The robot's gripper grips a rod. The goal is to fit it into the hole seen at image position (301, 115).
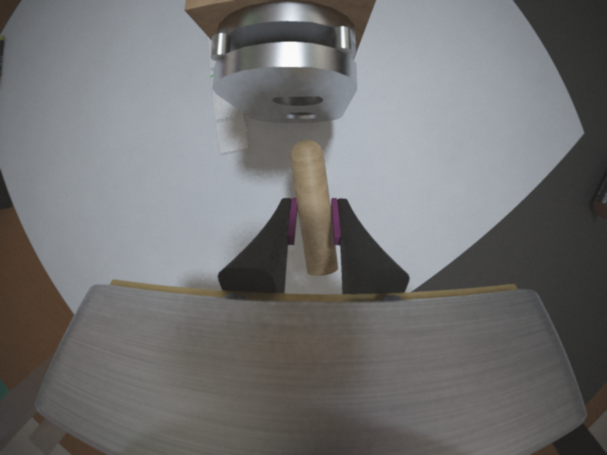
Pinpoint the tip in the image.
[304, 140]
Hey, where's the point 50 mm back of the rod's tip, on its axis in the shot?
[322, 268]
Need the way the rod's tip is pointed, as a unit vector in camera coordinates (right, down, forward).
[-0.14, -0.97, -0.18]
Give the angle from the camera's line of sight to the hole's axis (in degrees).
79°
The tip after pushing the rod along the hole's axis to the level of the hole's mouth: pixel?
[304, 106]
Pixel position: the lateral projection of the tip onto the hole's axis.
[301, 144]
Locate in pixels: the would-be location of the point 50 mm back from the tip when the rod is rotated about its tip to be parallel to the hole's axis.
[304, 267]
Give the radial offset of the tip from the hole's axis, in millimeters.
18.5 mm
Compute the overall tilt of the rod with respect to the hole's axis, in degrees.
8°
